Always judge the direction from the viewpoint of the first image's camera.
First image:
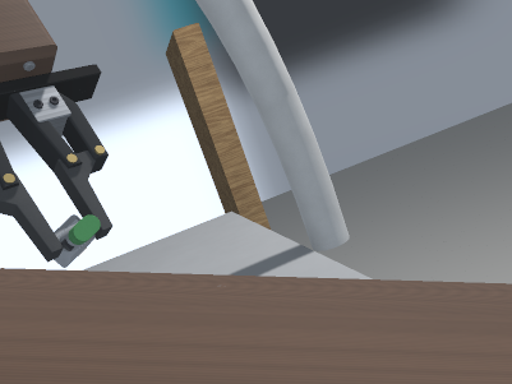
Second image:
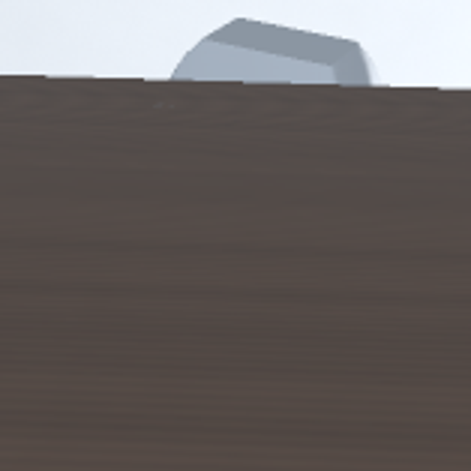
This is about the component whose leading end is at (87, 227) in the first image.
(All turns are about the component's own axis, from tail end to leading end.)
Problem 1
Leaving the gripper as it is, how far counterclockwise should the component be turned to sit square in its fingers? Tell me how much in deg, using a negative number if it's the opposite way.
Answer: -20
